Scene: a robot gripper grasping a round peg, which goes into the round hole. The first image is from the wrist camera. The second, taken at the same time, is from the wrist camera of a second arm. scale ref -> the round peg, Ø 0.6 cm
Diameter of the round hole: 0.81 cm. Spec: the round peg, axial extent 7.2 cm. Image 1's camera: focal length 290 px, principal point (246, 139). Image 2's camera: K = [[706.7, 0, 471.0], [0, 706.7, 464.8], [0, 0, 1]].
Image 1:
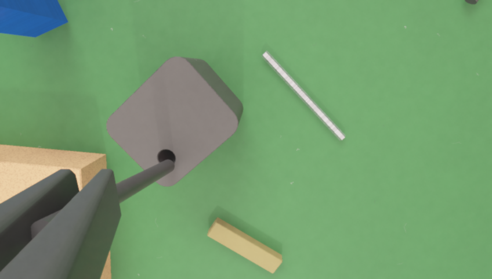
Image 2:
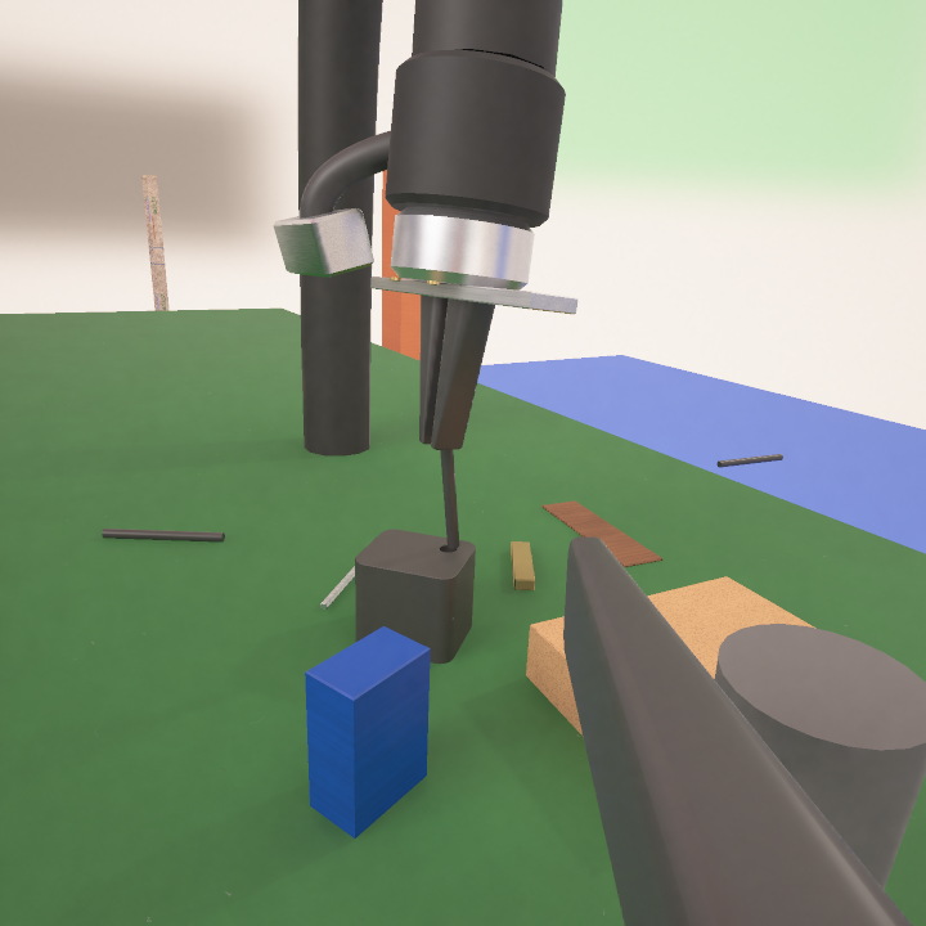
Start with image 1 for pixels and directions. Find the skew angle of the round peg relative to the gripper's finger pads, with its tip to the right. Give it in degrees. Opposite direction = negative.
5

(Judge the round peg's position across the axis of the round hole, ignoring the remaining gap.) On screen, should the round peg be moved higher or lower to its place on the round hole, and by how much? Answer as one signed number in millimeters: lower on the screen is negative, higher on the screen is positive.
+3.5 mm

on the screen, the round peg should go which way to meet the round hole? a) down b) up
b

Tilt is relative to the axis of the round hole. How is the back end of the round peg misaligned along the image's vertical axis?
Tilted up

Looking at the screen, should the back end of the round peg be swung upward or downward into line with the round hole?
downward

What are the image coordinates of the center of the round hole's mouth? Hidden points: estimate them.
(166, 158)

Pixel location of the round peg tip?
(168, 166)

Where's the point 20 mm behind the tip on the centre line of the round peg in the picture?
(149, 176)

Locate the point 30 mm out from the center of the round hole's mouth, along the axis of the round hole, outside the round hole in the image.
(140, 184)

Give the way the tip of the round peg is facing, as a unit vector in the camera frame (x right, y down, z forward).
[0.09, -0.10, 0.99]

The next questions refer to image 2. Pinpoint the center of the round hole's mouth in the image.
(448, 548)

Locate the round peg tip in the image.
(453, 545)

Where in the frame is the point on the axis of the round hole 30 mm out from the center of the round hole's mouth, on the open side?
(450, 490)

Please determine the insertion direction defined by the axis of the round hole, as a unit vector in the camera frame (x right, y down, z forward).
[-0.04, 0.95, 0.32]

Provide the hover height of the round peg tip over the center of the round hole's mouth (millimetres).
0.6

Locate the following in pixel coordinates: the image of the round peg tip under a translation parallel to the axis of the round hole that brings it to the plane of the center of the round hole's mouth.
(453, 546)

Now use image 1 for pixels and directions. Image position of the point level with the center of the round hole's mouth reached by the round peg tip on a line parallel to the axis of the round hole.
(168, 165)
